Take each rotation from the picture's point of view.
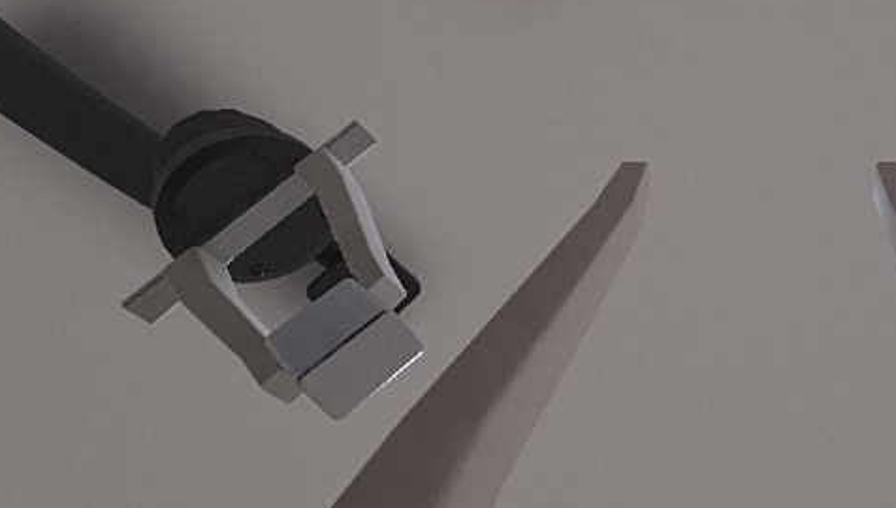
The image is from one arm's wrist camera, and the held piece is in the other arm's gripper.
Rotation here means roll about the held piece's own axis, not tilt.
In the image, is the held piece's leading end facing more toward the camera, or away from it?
Toward
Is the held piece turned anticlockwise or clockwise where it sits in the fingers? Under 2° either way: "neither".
Clockwise
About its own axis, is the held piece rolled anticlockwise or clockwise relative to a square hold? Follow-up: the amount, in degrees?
Clockwise, 8°
